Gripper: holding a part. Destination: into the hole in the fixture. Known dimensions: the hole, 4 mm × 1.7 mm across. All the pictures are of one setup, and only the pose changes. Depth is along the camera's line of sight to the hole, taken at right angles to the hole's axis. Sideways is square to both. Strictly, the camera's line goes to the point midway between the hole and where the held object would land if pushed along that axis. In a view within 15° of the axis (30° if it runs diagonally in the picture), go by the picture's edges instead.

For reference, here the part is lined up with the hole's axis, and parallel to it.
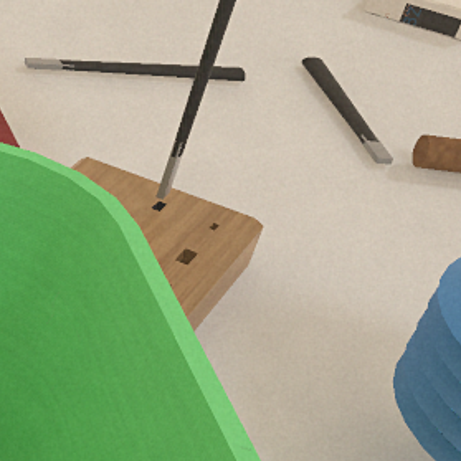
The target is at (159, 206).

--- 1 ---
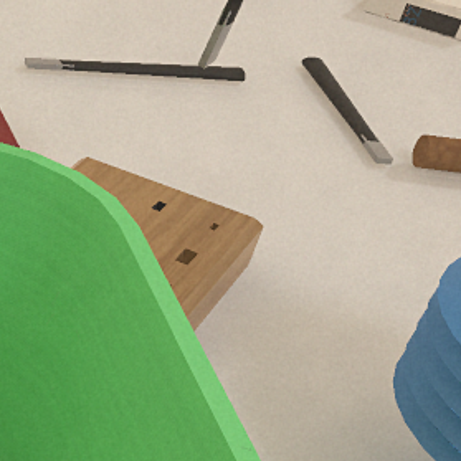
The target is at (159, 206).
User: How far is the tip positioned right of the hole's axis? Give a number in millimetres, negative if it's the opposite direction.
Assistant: 0
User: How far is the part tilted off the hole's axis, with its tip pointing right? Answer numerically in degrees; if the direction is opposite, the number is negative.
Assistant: -5.8
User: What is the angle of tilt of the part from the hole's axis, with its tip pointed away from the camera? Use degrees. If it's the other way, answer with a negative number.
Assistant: 13.7
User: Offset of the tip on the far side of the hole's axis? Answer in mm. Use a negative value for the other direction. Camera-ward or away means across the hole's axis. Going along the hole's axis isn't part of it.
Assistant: -2

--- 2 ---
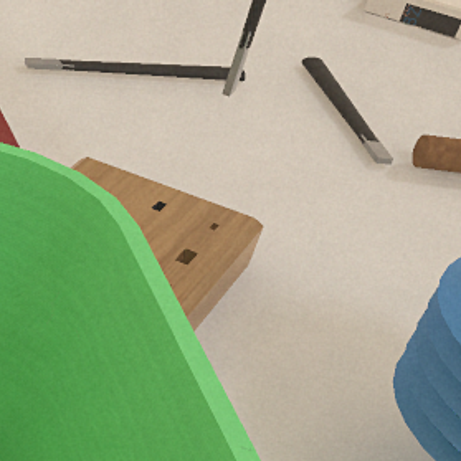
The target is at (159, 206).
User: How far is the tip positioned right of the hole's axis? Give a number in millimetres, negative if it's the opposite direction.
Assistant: 5
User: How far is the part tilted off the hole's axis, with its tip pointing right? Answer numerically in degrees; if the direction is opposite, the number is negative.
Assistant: 0.9
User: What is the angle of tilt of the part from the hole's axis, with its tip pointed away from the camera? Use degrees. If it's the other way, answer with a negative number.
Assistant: -1.0
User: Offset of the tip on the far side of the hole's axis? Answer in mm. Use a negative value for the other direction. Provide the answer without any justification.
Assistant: 3

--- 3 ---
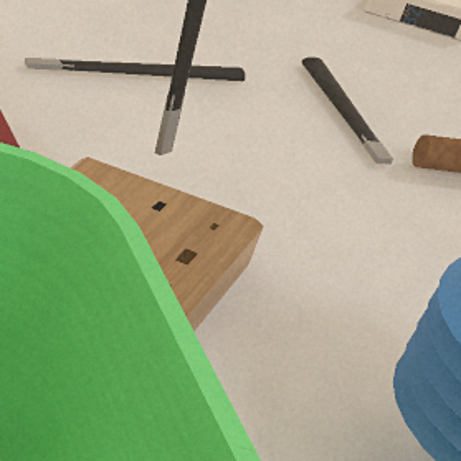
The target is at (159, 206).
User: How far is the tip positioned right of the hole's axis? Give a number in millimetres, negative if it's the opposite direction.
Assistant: -2
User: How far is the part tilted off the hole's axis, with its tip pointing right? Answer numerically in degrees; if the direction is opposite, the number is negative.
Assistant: 5.1
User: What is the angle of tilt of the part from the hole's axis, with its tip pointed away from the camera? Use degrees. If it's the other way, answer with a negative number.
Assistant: -2.7
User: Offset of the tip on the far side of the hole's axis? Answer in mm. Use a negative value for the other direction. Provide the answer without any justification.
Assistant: 4

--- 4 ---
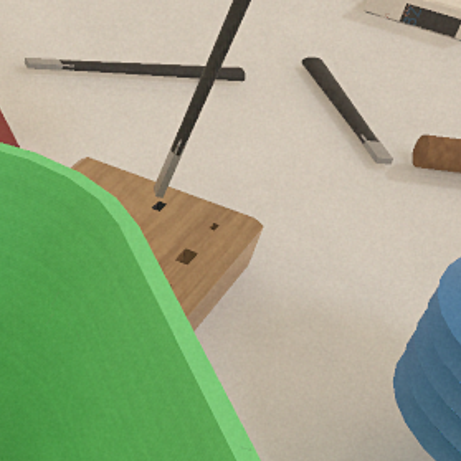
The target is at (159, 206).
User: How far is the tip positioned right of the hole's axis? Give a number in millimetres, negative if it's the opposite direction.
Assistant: -1
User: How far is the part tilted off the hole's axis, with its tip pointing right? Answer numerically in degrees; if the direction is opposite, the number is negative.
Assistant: -4.8
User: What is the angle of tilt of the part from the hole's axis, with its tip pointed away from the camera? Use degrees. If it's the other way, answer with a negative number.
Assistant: -2.8
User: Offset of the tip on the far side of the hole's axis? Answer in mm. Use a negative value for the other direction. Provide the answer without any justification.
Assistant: -3

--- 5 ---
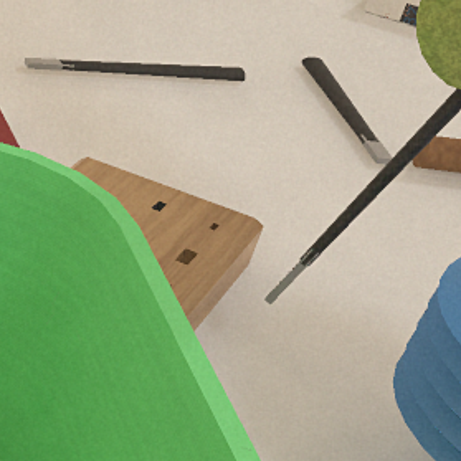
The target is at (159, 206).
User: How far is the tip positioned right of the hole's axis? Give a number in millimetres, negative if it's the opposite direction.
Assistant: 23
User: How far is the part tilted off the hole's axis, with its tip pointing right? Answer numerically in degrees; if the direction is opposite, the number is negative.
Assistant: -19.4
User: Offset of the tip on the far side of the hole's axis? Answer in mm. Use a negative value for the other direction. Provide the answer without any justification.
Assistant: -25
